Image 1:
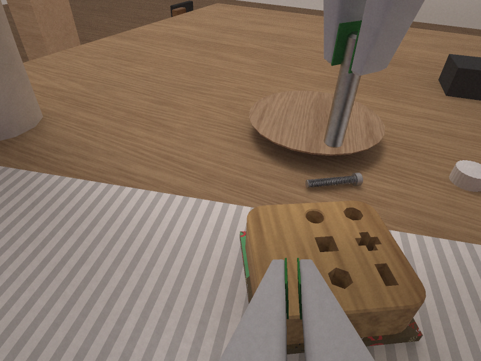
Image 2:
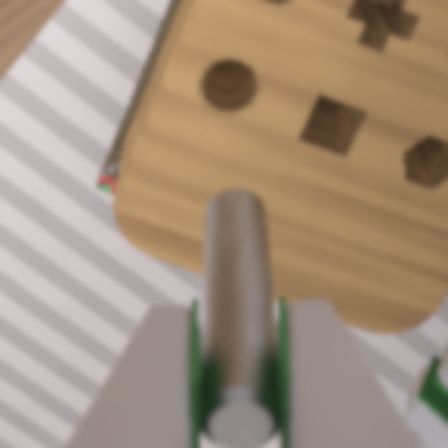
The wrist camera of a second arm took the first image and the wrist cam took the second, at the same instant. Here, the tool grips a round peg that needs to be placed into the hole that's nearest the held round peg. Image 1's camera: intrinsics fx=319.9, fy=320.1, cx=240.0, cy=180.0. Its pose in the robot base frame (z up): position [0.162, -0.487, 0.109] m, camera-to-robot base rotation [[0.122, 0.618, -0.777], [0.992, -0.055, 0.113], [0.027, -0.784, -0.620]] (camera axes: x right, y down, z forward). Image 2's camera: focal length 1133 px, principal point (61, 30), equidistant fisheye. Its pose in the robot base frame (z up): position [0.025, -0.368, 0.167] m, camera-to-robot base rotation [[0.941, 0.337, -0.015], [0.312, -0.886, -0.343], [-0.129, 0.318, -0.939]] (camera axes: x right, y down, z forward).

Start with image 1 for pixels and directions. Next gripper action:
It's lined up and straight, so guide it straight in.
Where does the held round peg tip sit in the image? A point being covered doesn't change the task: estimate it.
(332, 144)
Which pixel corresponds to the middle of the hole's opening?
(315, 216)
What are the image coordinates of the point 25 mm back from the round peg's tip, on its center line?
(346, 88)
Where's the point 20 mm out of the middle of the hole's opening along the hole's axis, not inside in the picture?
(322, 185)
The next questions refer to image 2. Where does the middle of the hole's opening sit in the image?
(229, 87)
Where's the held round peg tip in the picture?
(235, 211)
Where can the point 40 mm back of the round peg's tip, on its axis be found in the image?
(240, 399)
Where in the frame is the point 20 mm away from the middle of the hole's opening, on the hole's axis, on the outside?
(231, 136)
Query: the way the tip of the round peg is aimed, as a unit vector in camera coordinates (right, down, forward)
[0.12, -0.32, 0.94]
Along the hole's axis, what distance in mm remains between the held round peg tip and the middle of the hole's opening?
43.3 mm
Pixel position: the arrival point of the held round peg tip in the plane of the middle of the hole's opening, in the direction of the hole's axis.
(232, 88)
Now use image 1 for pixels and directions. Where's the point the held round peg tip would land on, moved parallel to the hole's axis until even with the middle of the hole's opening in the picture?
(315, 216)
